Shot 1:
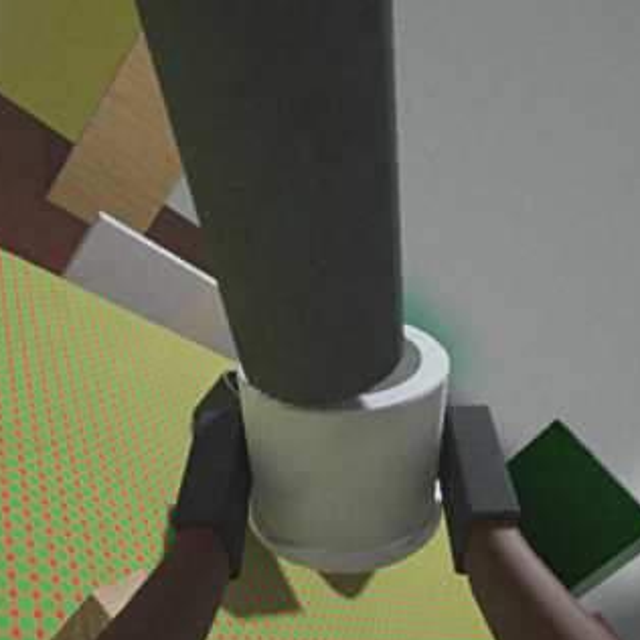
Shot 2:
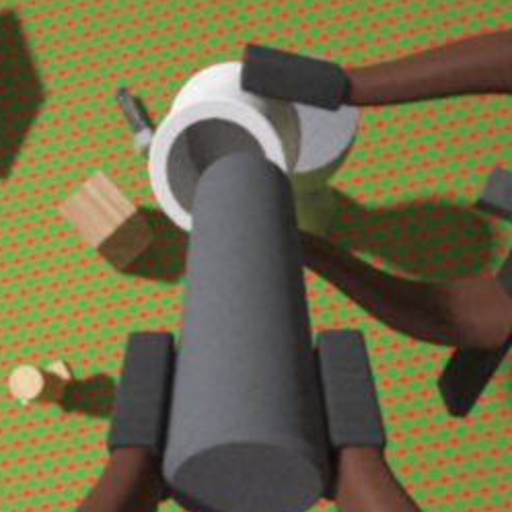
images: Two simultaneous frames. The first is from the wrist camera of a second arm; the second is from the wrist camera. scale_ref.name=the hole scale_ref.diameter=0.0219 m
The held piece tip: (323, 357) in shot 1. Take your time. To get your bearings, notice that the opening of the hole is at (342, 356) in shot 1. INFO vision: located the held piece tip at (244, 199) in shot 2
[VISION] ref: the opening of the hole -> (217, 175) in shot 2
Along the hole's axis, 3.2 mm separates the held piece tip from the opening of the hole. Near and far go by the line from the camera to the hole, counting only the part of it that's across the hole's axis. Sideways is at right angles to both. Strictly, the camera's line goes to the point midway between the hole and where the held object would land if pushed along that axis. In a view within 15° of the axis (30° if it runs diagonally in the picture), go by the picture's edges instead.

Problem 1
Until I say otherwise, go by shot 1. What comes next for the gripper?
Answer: Swing the held piece's tail end 5 degrees right and 9 degrees away from the camera, pivoting on its tip. Shift the held piece 2.5 mm right and 6.5 mm away from the camera. Then slide it straight in.
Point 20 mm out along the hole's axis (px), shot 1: (338, 198)
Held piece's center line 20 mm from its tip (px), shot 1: (296, 190)
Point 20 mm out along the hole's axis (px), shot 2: (199, 212)
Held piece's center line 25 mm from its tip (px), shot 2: (244, 269)
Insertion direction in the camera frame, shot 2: [0.14, -0.64, 0.76]
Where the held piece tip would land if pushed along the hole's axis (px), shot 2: (246, 194)
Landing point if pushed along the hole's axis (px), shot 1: (324, 380)
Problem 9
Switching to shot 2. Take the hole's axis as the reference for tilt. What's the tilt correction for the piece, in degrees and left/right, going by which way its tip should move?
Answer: 10° right
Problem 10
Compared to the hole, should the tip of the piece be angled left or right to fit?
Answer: Right.
